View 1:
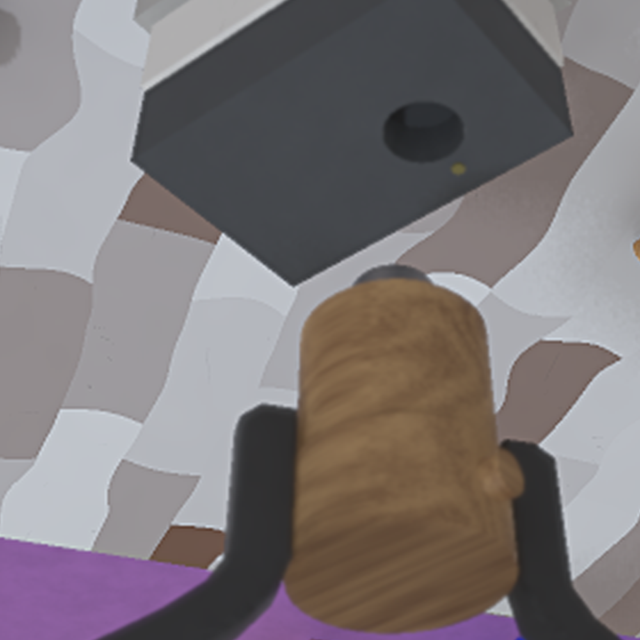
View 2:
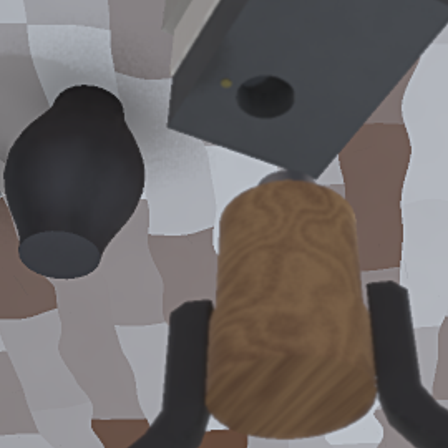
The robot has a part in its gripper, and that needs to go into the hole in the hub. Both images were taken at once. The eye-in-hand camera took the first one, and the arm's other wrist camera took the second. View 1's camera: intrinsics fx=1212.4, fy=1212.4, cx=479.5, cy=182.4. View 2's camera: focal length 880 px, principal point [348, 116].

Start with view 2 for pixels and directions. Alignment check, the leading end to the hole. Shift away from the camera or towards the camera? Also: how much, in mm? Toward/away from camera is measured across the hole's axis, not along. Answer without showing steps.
Away, 3.9 mm
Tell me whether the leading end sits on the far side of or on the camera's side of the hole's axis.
Camera's side
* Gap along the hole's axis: 28.2 mm
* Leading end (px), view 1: [392, 292]
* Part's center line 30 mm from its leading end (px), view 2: [290, 340]
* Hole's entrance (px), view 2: [265, 97]
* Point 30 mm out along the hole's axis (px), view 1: [432, 291]
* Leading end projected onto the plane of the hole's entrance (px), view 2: [284, 82]
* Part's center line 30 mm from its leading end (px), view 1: [399, 498]
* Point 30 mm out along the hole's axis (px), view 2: [266, 213]
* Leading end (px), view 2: [287, 190]
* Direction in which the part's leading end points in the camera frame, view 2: [-0.07, -0.70, 0.71]
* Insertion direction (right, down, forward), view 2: [-0.07, -0.70, 0.71]
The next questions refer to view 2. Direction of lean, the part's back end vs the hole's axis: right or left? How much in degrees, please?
0°
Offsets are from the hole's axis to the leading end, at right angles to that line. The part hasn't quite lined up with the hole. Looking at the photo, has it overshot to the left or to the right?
It has overshot to the right.
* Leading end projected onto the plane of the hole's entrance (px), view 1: [389, 143]
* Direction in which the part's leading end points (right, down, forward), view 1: [-0.07, -0.70, 0.71]
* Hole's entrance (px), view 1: [423, 132]
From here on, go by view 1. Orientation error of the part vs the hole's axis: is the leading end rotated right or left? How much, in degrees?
0°
